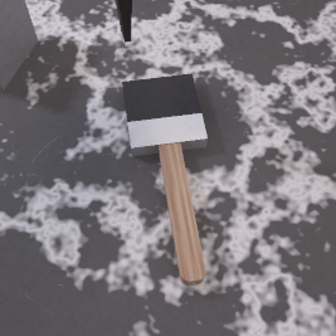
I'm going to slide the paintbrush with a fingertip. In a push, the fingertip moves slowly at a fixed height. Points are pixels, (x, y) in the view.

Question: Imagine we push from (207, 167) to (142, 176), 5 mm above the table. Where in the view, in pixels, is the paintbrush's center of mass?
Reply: (169, 145)

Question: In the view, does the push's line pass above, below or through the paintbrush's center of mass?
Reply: Below it

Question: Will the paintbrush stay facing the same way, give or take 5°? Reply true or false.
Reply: false
